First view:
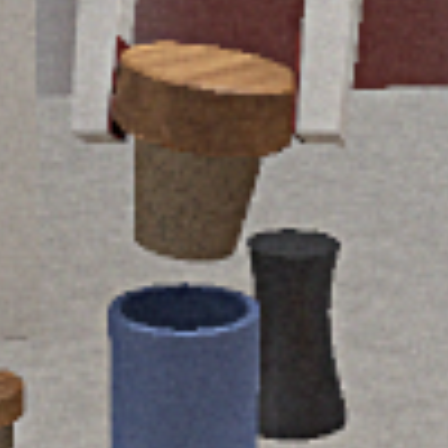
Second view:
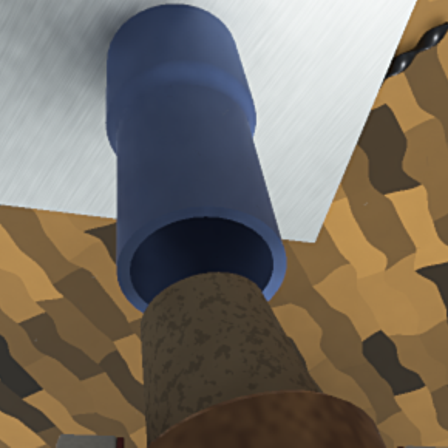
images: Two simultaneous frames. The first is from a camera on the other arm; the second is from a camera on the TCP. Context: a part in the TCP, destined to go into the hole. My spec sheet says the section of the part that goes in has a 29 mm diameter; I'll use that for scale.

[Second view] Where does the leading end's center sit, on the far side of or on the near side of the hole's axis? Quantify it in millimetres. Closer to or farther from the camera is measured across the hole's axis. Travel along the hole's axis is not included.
Near side, 4 mm

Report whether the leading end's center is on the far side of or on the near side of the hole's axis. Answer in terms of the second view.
Near side

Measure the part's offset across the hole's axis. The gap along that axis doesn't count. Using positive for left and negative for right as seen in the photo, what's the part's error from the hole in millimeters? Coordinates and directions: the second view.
+1 mm

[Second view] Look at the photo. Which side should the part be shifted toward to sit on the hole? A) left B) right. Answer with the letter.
B

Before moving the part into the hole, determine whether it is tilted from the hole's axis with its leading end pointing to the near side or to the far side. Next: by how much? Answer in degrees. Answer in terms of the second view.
Near side, 1°

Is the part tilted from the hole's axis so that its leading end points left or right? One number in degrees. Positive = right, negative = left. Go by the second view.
-8
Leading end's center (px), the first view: (184, 242)
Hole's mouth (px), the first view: (184, 307)
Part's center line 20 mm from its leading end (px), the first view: (197, 160)
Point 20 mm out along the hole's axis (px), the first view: (184, 224)
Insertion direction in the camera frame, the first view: [-0.03, 0.95, 0.32]
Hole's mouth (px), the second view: (201, 270)
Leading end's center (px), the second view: (203, 318)
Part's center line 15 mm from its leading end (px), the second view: (226, 396)
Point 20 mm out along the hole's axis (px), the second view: (214, 359)
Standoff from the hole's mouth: 15 mm
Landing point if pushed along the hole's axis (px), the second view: (195, 256)
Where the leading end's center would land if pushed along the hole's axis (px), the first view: (184, 301)

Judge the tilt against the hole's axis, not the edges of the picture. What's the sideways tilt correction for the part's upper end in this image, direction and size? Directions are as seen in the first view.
Left, 8°

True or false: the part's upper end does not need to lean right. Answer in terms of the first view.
true
